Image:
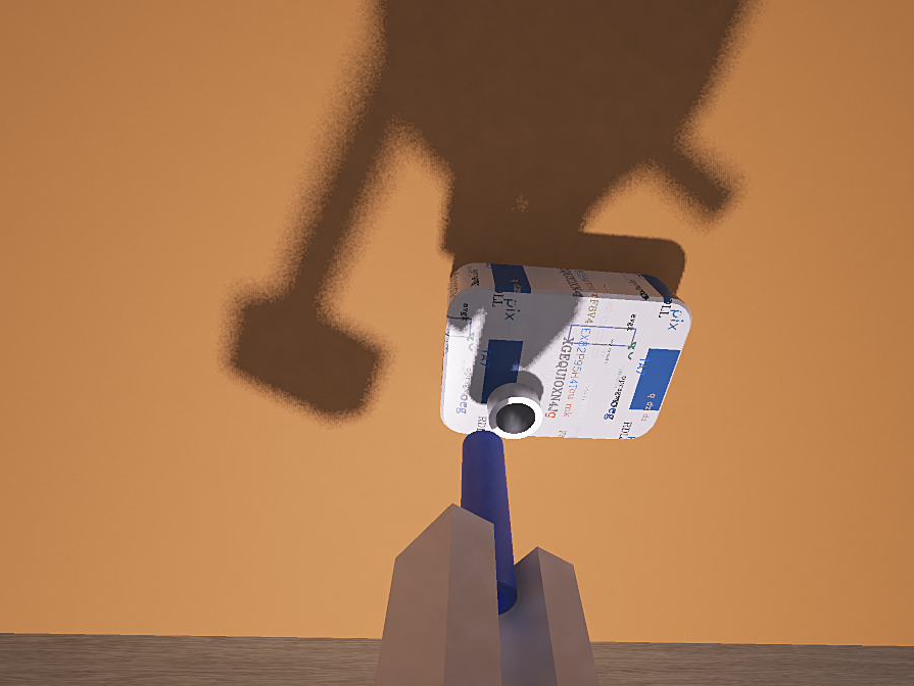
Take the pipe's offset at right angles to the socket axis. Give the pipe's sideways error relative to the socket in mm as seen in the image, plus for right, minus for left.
-11.4 mm
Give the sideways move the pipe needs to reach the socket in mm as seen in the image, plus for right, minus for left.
+11.4 mm
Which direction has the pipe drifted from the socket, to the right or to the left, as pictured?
It has drifted to the left.
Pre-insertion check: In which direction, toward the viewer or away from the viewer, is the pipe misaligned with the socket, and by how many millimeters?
Away from the viewer, 2.5 mm
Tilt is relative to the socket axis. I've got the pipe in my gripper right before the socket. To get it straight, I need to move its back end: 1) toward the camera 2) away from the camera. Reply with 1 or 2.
2
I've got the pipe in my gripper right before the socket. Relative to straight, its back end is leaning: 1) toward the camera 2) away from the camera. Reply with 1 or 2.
1
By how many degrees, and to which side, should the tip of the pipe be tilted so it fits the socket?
2° to the left
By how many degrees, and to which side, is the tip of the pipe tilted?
2° to the right
